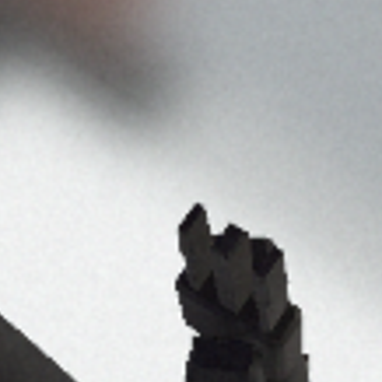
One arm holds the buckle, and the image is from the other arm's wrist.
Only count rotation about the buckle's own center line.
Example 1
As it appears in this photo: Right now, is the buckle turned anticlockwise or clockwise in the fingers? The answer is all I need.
clockwise
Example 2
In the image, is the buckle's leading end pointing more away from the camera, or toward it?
toward
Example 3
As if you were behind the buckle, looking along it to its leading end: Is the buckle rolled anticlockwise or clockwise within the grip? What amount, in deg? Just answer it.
26.1° anticlockwise
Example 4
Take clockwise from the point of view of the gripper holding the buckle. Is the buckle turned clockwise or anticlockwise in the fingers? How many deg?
26.1° anticlockwise
